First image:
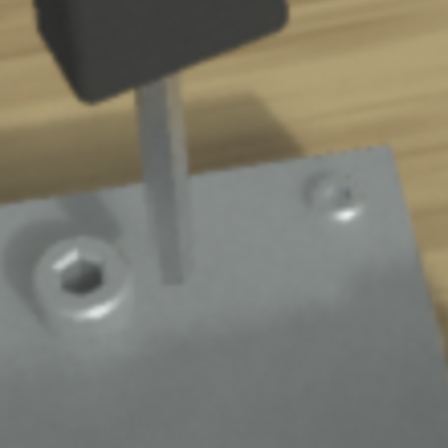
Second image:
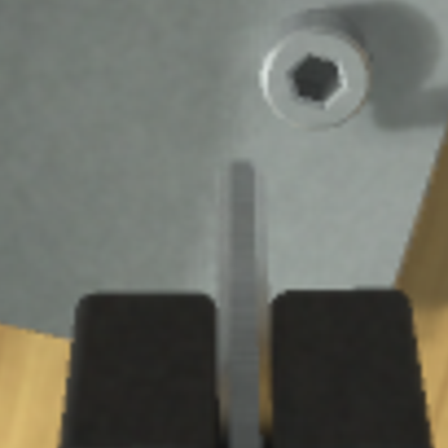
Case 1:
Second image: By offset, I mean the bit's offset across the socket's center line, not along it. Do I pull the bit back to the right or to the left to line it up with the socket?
right
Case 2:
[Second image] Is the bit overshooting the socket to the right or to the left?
left
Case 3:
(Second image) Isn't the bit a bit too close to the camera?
No
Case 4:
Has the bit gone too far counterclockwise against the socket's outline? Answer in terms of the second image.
Yes
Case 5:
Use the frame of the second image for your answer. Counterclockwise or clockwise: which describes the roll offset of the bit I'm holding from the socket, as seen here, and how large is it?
Counterclockwise, 15.9°.
